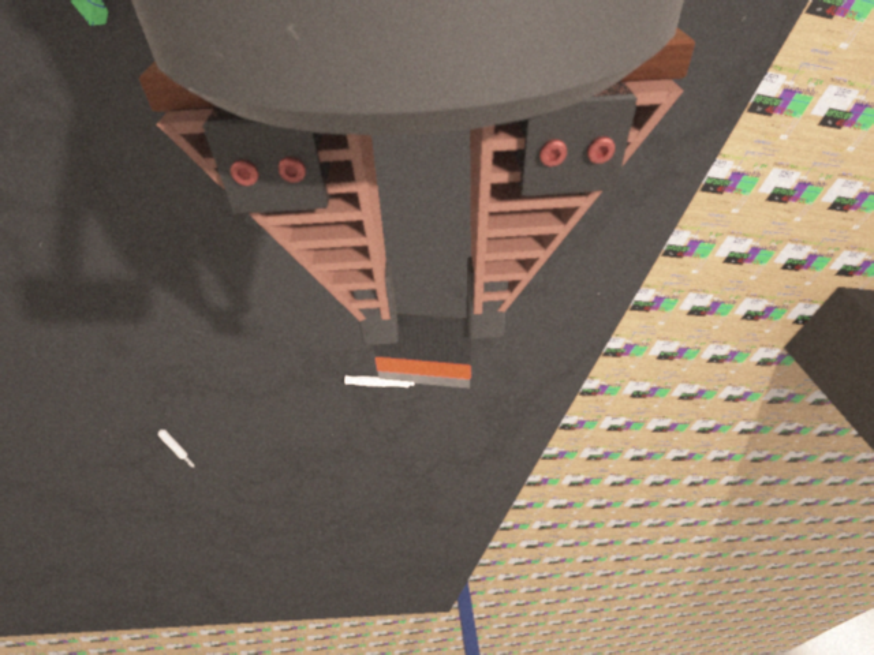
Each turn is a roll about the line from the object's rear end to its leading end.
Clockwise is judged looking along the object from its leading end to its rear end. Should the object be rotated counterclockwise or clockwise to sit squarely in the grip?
Clockwise
